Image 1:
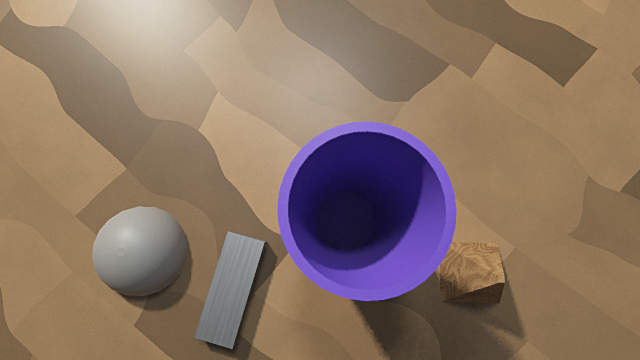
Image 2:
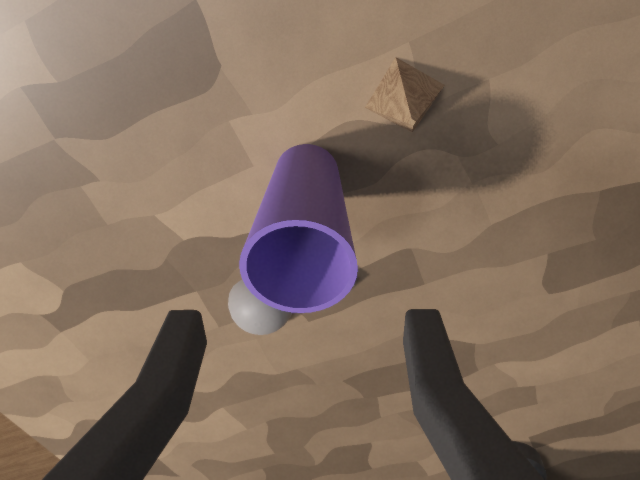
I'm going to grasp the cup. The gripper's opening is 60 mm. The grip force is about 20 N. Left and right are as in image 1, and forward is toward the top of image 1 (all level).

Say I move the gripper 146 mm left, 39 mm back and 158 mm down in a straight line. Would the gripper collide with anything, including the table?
No.
